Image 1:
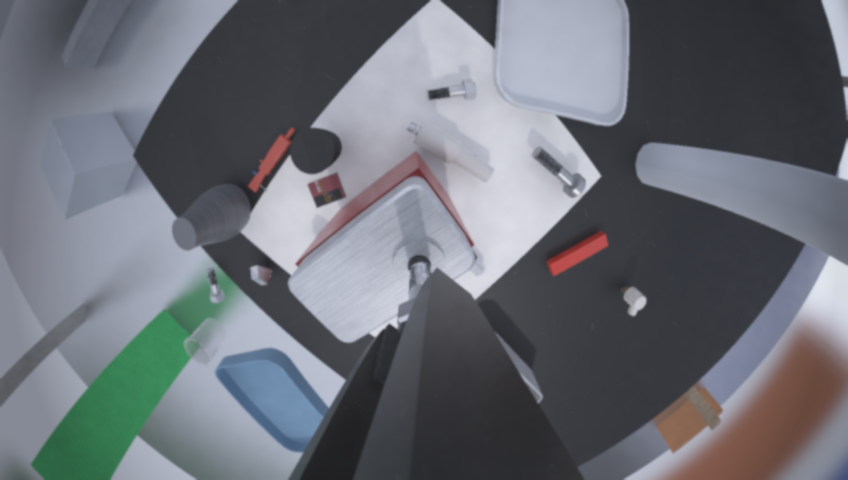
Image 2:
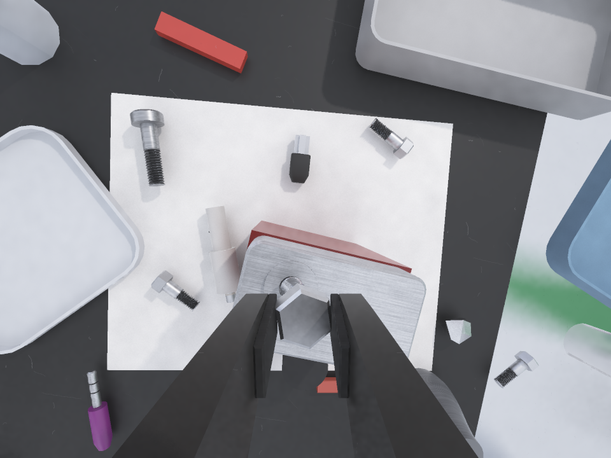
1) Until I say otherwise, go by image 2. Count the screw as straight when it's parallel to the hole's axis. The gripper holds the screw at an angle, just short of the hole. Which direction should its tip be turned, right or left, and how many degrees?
Right, 3 degrees

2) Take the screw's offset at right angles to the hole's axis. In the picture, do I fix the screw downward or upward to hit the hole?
Fix it downward in the picture.
